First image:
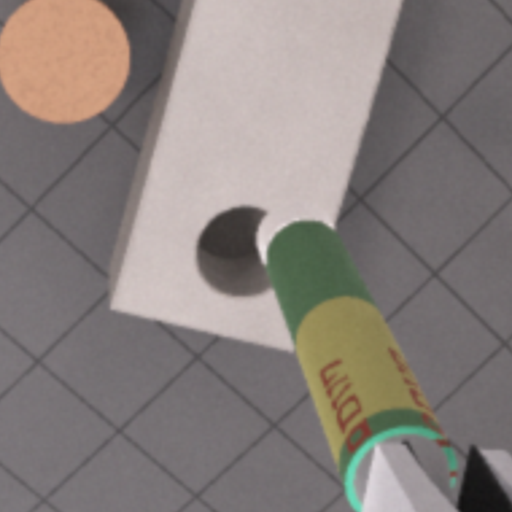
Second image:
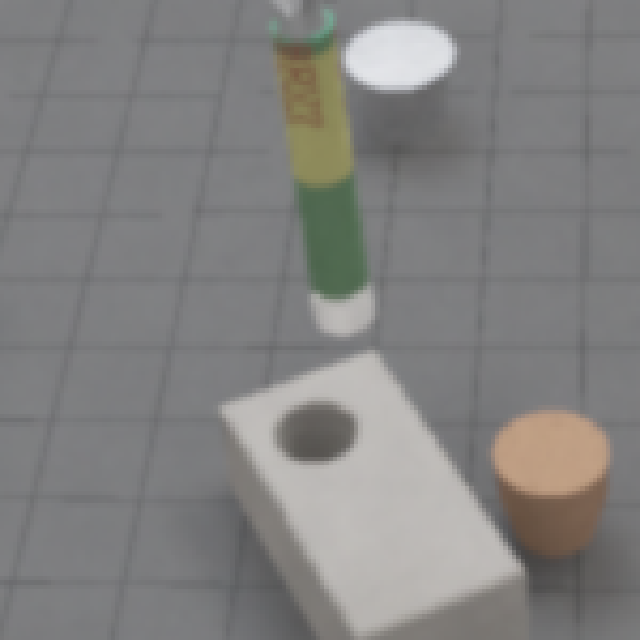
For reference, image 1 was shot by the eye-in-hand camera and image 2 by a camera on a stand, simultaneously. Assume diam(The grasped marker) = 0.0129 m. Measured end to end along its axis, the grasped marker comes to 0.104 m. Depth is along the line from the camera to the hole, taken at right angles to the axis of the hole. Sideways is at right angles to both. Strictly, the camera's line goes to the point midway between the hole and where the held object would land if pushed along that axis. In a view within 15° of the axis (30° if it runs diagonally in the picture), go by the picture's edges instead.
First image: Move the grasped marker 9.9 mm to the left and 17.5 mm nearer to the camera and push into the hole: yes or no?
No. That move goes the wrong way. Swing the grasped marker's rear end 2° nearer to the camera, pivoting on its leading end. Shift the grasped marker 9.9 mm to the left and 17.5 mm further from the camera. Then push it straight in.
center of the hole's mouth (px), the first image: (244, 253)
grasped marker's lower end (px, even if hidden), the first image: (294, 235)
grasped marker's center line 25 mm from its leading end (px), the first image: (321, 293)
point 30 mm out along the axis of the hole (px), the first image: (261, 305)
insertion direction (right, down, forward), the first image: [0.04, -0.27, 0.96]
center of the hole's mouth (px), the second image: (316, 431)
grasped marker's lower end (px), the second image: (345, 317)
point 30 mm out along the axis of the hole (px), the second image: (305, 334)
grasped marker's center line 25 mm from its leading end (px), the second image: (331, 228)
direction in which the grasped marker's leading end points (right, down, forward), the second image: [0.11, 0.85, 0.51]
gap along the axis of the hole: 49.8 mm
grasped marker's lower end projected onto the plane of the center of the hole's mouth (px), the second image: (362, 482)
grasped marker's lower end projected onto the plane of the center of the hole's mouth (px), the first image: (258, 158)
